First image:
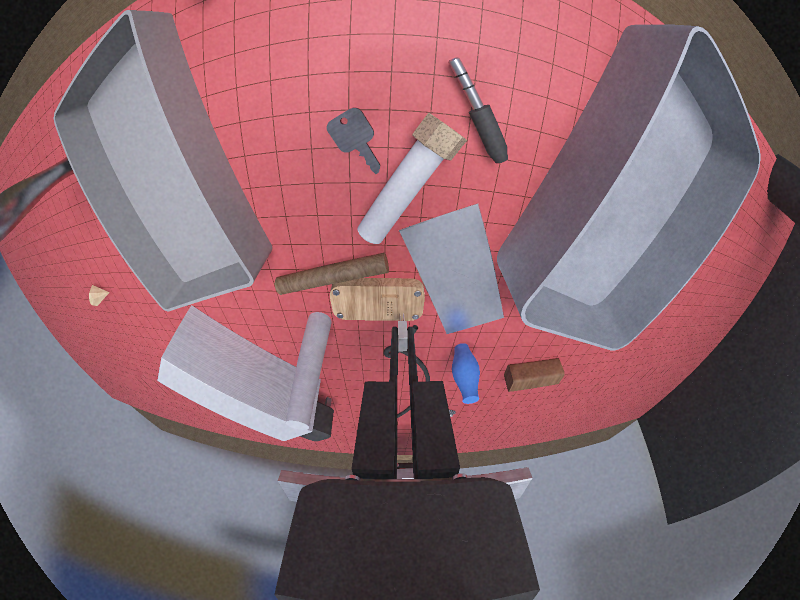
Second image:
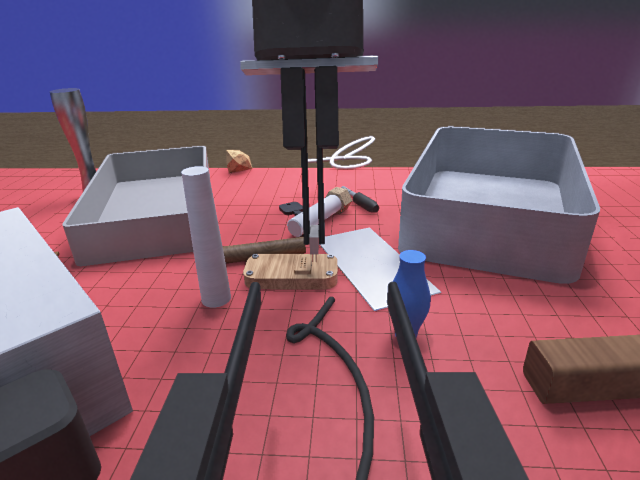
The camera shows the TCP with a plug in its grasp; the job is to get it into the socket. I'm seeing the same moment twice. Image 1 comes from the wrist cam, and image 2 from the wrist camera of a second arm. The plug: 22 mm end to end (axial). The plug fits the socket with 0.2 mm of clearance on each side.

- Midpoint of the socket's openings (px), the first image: (389, 308)
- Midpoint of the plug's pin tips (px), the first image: (401, 319)
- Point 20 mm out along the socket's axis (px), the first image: (389, 329)
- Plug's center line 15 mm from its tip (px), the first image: (402, 336)
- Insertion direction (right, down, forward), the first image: [-0.01, -0.68, 0.73]
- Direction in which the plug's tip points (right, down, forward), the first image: [-0.03, -0.73, 0.68]
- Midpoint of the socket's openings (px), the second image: (303, 262)
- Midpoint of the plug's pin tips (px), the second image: (314, 256)
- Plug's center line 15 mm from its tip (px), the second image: (314, 239)
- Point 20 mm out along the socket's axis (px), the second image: (302, 238)
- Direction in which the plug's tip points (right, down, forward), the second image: [0.01, 0.84, 0.54]
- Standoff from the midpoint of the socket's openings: 7.1 mm
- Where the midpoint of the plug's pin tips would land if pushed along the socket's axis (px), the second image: (315, 265)
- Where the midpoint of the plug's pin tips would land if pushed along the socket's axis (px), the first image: (401, 312)

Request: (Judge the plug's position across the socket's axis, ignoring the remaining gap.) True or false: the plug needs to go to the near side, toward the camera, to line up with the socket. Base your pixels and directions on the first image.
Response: True

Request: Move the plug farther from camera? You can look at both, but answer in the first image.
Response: No

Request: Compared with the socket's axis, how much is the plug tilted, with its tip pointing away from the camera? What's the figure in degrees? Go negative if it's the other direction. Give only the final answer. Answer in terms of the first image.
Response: -4.0

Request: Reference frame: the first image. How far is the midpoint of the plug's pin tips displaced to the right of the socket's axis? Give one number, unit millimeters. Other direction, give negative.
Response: +8.7

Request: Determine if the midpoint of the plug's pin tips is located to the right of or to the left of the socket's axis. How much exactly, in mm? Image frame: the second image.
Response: 8.4 mm right
